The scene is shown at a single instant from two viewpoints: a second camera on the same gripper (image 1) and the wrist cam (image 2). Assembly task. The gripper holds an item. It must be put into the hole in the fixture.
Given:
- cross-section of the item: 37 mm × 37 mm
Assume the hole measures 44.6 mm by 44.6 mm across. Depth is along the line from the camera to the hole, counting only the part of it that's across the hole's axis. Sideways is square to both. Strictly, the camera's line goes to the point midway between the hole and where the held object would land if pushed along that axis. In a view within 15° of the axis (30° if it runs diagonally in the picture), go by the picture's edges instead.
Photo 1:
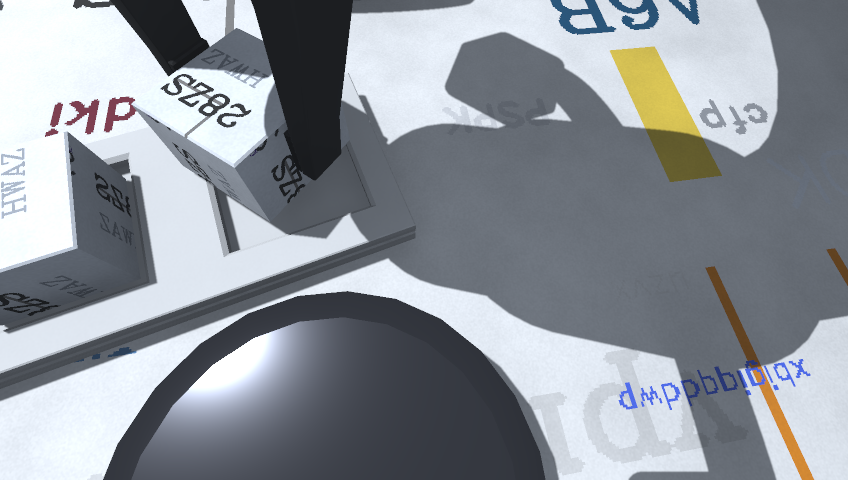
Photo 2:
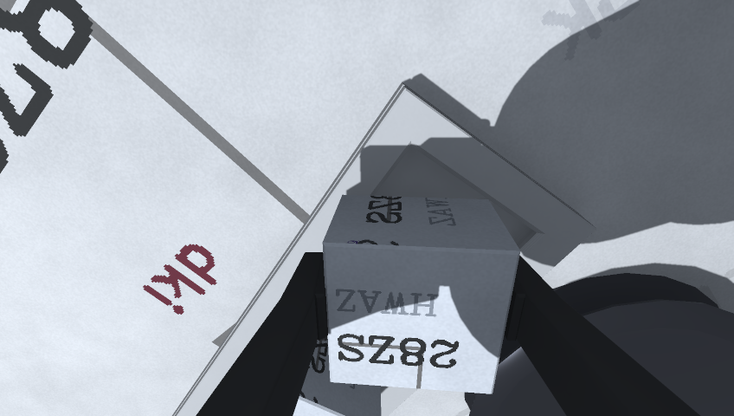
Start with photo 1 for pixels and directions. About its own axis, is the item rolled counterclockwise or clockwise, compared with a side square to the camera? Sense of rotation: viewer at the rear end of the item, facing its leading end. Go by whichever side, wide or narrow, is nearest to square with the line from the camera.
Counterclockwise

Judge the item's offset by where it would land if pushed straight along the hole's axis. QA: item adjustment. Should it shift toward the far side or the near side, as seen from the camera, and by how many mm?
Near side, 4.7 mm
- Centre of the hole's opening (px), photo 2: (426, 252)

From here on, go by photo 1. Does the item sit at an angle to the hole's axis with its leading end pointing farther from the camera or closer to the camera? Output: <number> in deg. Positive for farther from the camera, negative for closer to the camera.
-5
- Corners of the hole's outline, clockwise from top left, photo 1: (199, 135), (328, 99), (370, 203), (227, 251)
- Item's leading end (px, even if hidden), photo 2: (410, 258)
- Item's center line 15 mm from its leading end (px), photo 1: (251, 119)
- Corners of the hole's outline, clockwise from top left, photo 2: (412, 147), (538, 235), (437, 332), (319, 268)
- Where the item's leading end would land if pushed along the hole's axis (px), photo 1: (272, 160)
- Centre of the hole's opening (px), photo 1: (282, 168)
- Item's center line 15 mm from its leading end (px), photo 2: (412, 292)

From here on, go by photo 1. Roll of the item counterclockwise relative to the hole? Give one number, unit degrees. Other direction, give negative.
34
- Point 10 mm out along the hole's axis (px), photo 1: (273, 150)
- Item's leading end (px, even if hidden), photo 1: (268, 153)
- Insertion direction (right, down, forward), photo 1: [-0.04, 0.40, 0.92]
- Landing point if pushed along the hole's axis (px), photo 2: (409, 250)
